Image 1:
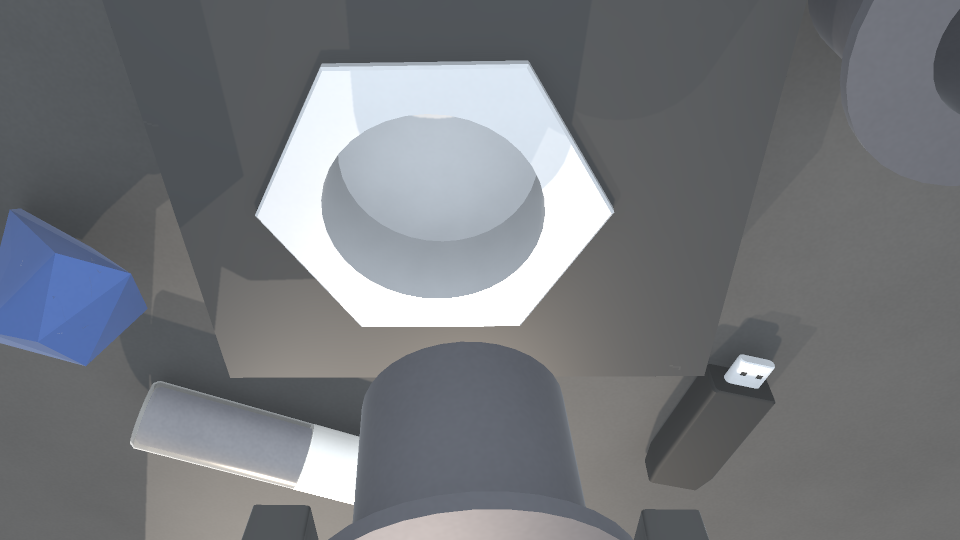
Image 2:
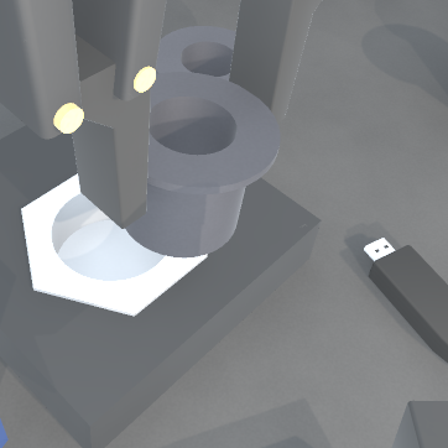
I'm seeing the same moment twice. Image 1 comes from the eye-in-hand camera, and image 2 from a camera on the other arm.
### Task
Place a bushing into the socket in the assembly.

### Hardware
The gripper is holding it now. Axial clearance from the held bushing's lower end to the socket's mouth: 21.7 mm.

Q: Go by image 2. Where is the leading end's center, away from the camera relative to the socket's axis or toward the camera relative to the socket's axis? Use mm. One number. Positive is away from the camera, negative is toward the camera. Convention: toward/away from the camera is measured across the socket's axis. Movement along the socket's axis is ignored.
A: -11
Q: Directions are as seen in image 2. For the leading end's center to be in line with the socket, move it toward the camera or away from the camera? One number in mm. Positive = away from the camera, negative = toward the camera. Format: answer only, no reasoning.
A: +11
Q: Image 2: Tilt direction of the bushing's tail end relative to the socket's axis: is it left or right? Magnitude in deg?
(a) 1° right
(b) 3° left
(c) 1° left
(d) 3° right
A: d
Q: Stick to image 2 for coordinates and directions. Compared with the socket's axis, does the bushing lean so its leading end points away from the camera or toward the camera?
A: toward
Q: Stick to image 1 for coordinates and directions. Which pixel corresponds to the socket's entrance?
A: (433, 215)
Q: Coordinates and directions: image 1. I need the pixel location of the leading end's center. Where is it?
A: (463, 413)
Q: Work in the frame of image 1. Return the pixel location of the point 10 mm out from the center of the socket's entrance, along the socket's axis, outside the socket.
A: (429, 256)
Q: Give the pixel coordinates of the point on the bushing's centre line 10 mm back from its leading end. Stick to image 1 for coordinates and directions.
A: (467, 472)
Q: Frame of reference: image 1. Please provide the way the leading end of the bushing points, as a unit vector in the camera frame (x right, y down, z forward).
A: [-0.05, -0.62, 0.78]
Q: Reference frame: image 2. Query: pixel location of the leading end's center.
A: (178, 211)
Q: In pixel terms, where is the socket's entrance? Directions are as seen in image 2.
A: (112, 230)
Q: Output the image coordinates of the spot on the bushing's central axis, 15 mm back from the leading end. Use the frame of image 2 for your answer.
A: (185, 167)
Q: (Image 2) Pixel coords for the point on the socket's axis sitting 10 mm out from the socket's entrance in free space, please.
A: (112, 207)
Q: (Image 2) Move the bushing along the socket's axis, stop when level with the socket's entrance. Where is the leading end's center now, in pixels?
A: (174, 263)
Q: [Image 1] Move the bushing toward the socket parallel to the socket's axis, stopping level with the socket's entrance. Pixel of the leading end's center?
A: (465, 311)
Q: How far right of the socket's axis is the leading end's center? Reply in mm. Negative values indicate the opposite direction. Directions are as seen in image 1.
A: +6
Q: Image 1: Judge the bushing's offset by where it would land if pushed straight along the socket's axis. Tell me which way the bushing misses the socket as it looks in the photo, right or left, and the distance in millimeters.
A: Right, 6 millimeters
